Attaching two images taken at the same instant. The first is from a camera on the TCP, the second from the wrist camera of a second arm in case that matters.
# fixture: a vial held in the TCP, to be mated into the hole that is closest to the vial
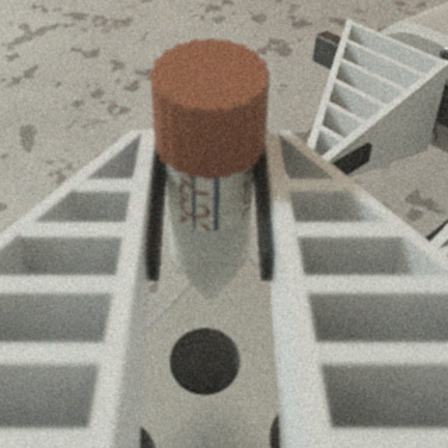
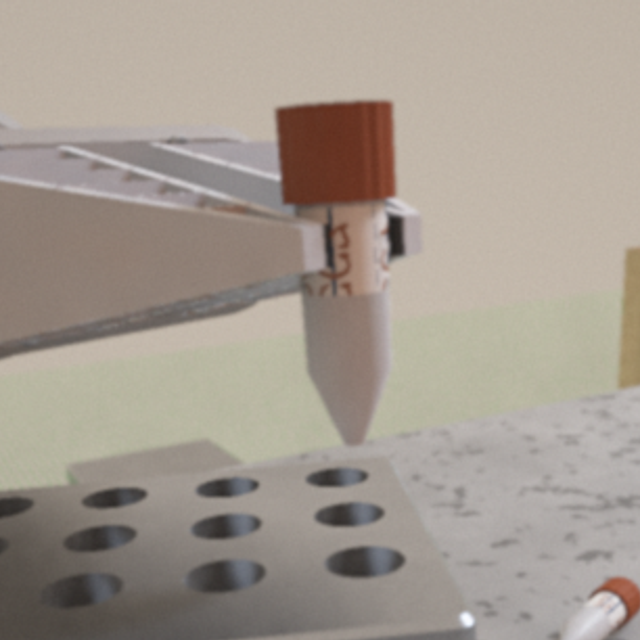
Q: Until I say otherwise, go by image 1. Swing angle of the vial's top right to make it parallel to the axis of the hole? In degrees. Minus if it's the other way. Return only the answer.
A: 0
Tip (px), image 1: [210, 291]
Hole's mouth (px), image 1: [204, 360]
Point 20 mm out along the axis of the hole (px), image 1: [204, 284]
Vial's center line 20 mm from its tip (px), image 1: [210, 200]
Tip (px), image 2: [354, 443]
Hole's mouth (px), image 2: [364, 561]
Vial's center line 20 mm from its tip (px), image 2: [345, 293]
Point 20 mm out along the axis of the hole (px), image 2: [357, 428]
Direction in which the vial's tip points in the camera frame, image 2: [0.05, 0.92, 0.40]
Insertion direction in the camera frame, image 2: [0.05, 0.92, 0.40]
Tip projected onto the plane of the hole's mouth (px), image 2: [361, 563]
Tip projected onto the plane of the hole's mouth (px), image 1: [210, 359]
